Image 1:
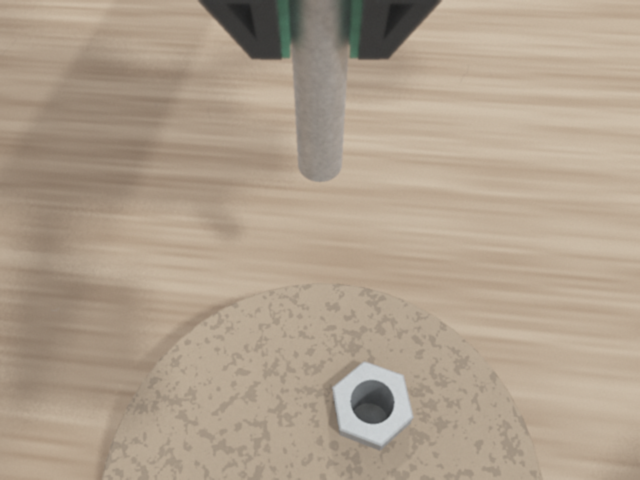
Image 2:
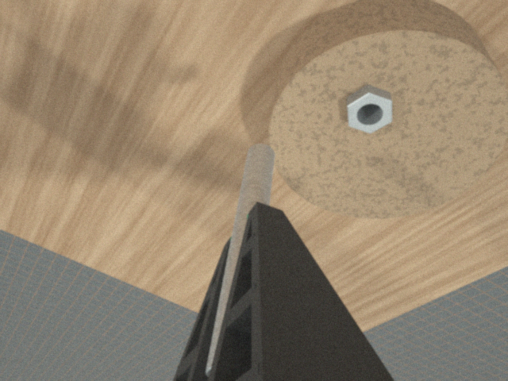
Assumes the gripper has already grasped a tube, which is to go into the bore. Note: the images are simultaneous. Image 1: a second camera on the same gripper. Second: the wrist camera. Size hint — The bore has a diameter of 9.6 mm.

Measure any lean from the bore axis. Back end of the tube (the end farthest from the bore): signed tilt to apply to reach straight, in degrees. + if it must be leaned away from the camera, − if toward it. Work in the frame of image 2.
2°
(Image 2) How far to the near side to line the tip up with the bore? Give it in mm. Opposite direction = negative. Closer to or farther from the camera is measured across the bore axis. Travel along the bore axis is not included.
-11.0
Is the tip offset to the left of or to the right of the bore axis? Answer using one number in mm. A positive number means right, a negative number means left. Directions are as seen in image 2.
-35.8
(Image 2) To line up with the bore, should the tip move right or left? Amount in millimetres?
right, 35.8 mm
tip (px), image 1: (319, 164)
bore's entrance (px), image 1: (372, 401)
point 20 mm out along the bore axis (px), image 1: (376, 375)
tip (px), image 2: (261, 154)
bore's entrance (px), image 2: (369, 114)
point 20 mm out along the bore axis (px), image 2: (374, 148)
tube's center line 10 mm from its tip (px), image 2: (258, 175)
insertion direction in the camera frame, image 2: [0.12, -0.70, 0.70]
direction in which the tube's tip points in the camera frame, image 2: [0.11, -0.68, 0.73]
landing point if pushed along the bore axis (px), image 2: (272, 90)
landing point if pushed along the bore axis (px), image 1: (325, 253)
